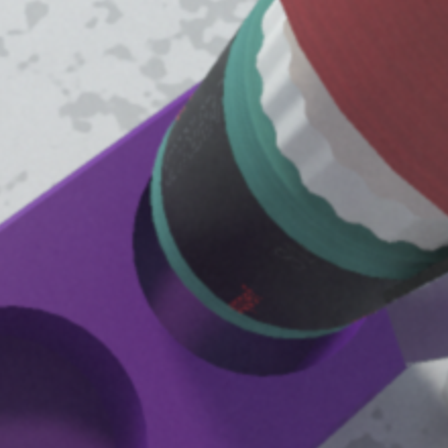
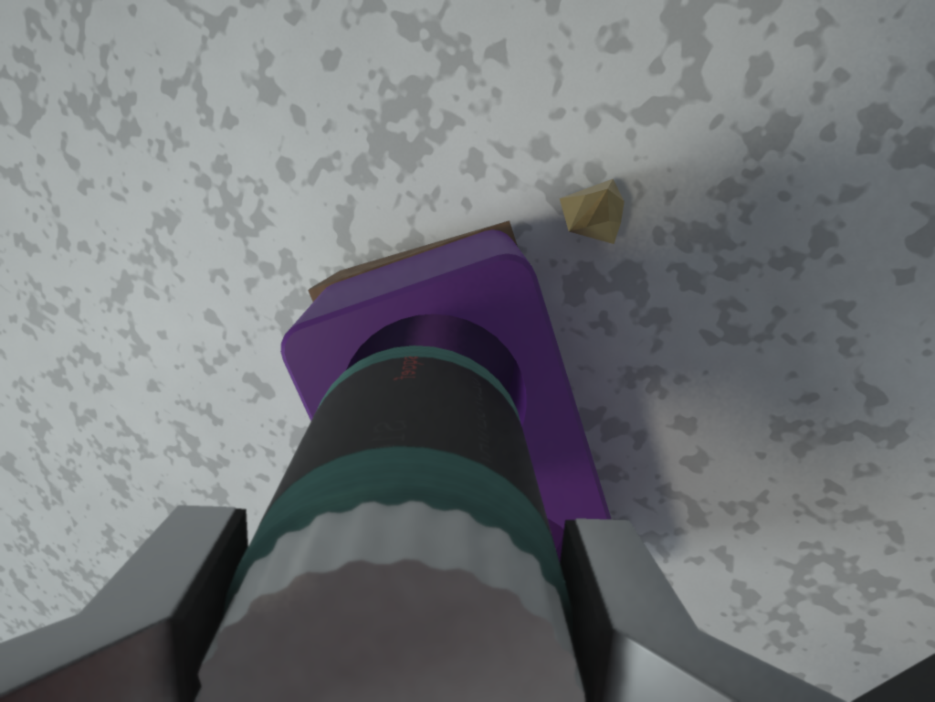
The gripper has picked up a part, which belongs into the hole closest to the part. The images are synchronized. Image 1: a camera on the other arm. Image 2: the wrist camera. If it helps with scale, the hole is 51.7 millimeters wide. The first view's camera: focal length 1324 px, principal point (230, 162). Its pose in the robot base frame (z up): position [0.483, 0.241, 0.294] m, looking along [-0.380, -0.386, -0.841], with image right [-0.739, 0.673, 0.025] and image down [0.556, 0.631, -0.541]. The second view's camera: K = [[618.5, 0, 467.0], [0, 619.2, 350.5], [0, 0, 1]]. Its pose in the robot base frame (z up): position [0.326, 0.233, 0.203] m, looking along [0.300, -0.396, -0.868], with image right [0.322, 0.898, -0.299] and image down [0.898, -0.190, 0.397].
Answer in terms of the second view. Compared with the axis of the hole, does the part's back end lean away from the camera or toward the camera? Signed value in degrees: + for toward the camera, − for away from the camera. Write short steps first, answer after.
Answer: If it were straight, the part would be seen about 26° from end-on
It's seen about 26° from end-on
Its back end leans 26 - 26 = 0°
So: 0
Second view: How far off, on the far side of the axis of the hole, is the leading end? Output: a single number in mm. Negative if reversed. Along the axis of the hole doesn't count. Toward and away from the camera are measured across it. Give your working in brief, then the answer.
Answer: The second view: leading end at (418, 442), hole at (433, 404)
The first view: leading end at (283, 203), hole at (259, 246)
Let g be the gap along the axis, d the offset away from the second view's camera, and s the offset to the right in the second view
s ≈ -3.2 mm
In the second view it looks 9.4 mm out along the axis: 0.39 g + 0.92 d + 0.02 s = 9.4
In the first view it looks 8.4 mm out along the axis: 0.36 g - 0.85 d - 0.39 s = 8.4
Solving: g = 22.1 mm, d = 0.9 mm
So: 0.9
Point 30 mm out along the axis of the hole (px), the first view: (306, 208)
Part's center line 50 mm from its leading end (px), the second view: (405, 576)
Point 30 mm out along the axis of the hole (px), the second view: (431, 455)
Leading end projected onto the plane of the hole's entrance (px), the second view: (421, 406)
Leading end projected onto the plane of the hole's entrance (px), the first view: (250, 232)
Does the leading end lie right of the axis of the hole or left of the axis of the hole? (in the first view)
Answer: Left
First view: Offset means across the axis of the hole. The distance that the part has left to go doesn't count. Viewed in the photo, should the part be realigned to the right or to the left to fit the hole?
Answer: Right
